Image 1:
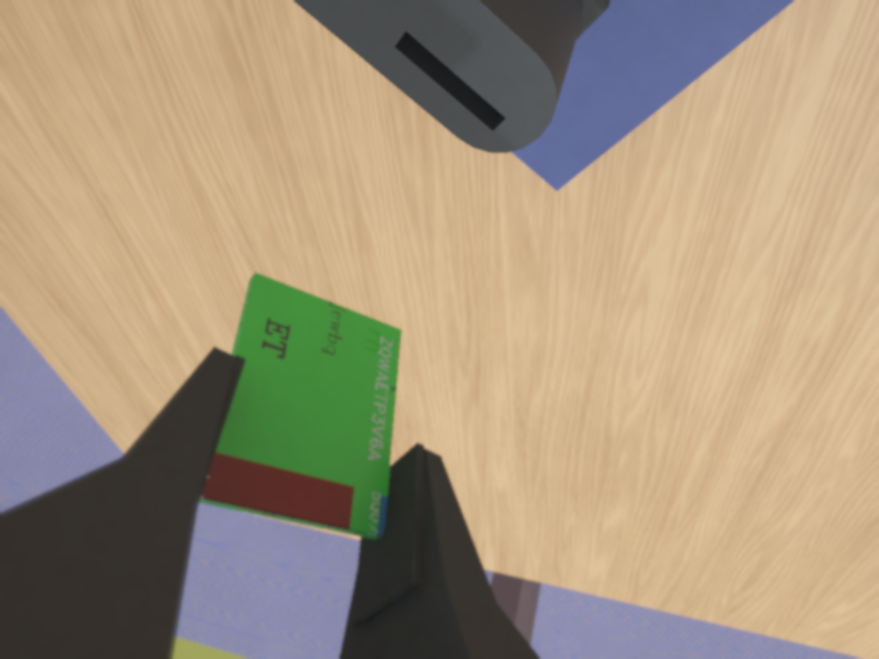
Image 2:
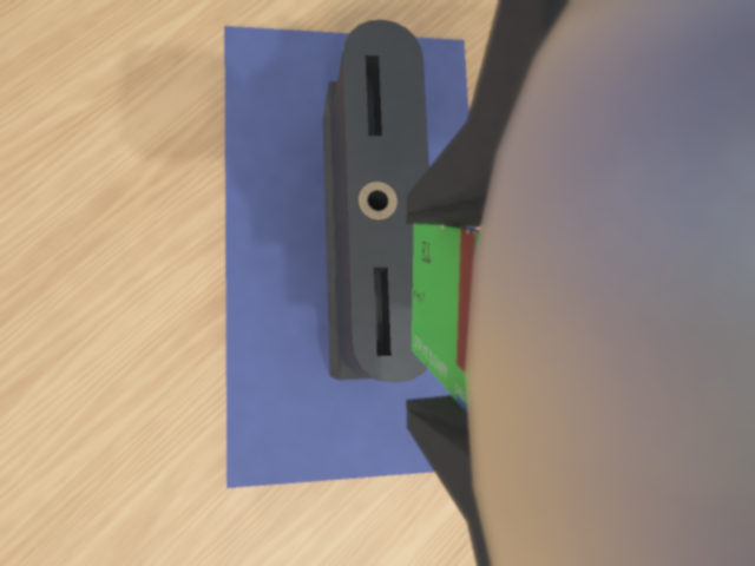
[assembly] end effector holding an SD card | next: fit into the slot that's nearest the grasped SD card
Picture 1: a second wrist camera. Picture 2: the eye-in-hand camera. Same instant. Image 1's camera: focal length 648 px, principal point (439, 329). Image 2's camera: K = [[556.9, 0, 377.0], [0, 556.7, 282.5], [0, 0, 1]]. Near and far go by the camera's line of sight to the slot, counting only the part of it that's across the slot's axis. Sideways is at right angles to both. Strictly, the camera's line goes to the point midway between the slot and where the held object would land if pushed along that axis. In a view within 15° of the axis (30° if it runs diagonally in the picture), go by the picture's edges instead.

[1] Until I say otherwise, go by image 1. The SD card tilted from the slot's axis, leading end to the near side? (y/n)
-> yes
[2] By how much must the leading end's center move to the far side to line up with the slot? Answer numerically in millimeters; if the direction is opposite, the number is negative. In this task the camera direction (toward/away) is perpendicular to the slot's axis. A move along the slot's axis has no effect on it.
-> -4
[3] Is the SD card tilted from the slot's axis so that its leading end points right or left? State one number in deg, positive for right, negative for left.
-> -15
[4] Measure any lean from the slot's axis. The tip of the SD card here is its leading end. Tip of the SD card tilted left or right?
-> Left
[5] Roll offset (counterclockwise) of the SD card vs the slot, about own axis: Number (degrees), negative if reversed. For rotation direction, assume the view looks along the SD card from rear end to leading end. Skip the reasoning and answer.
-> 0
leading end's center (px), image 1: (329, 304)
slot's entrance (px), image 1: (451, 83)
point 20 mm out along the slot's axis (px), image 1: (423, 135)
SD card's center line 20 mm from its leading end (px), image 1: (309, 429)
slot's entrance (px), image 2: (382, 311)
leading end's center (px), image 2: (417, 286)
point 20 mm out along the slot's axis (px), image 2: (395, 305)
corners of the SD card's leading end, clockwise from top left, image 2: (413, 221), (424, 221), (422, 349), (411, 349)
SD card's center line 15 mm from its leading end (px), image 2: (441, 301)
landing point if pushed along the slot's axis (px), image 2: (367, 311)
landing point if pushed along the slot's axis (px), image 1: (439, 97)
